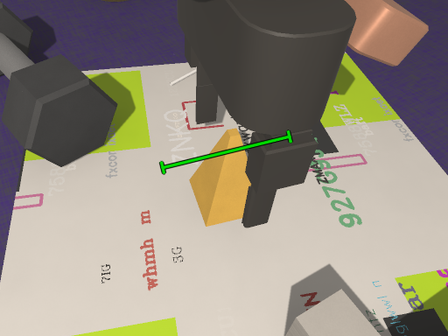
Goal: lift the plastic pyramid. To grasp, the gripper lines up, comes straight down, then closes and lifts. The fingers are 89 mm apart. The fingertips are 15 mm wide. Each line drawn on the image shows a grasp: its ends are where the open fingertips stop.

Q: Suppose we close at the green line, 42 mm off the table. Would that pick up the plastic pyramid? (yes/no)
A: yes
